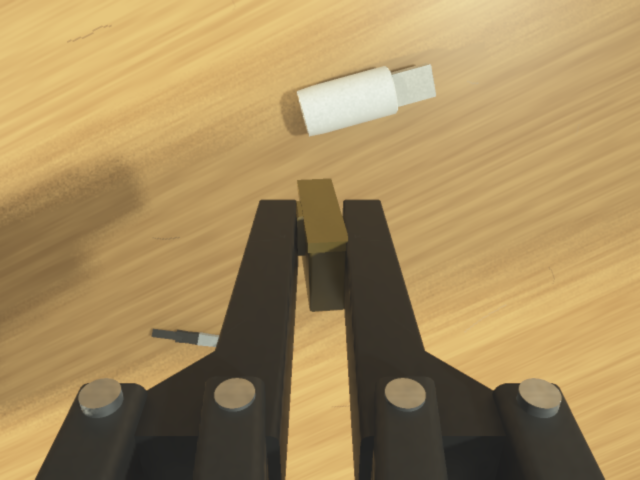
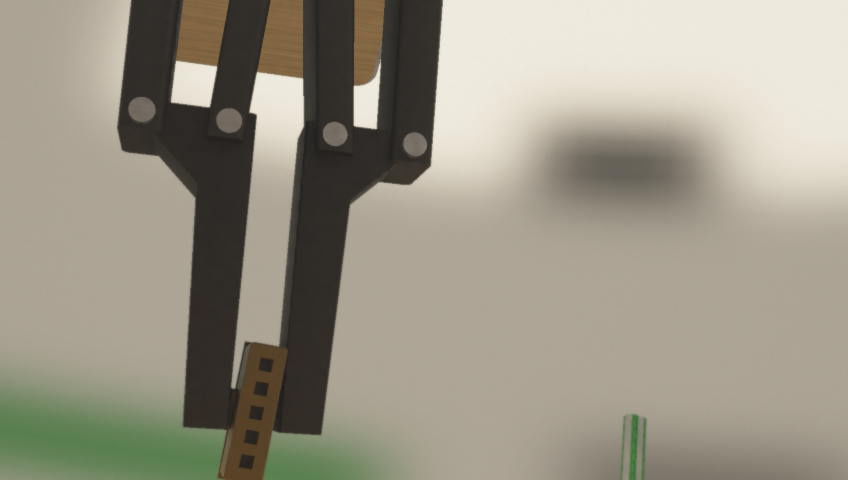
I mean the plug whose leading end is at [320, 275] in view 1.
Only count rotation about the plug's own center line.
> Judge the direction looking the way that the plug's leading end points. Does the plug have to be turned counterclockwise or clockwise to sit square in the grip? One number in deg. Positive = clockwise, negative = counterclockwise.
6
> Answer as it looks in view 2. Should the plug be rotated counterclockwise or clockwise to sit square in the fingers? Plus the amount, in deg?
6 degrees counterclockwise
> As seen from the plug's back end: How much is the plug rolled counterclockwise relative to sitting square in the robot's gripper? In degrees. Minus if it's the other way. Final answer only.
6
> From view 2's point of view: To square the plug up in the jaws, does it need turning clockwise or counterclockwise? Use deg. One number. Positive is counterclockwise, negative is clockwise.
6
